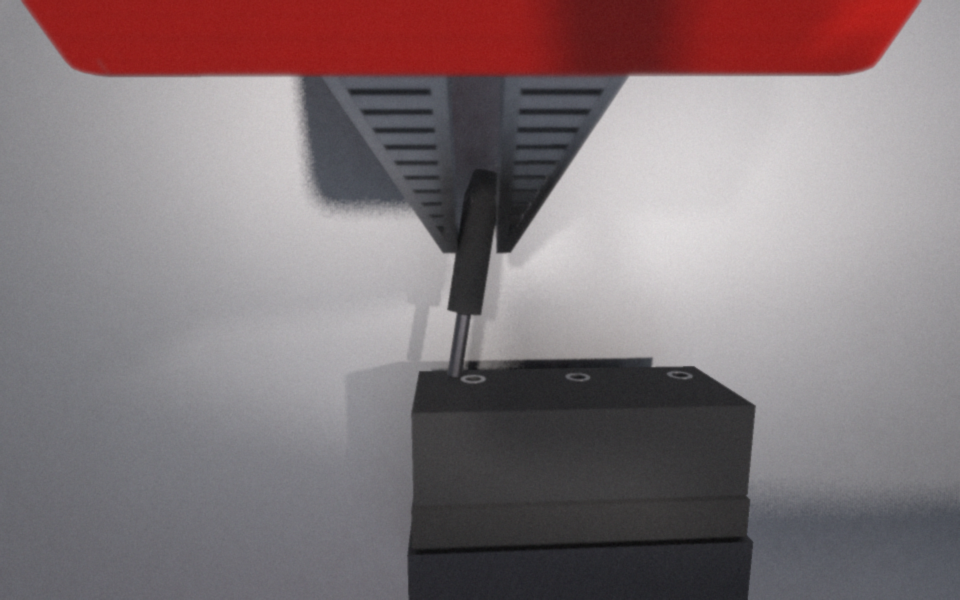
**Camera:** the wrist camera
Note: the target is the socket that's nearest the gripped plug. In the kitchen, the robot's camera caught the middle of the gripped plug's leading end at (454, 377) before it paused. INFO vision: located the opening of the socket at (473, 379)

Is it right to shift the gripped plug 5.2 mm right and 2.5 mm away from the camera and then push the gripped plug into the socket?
No. Swing the gripped plug's rear end 9° left and 4° towards the camera, pivoting on its leading end. Then make that move, and guide it straight in.
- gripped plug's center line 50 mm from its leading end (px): (482, 192)
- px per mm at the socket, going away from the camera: 1.1
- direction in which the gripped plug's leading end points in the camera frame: [-0.15, 0.98, 0.10]
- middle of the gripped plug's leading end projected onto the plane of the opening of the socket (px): (454, 382)
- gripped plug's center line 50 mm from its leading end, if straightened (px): (452, 188)
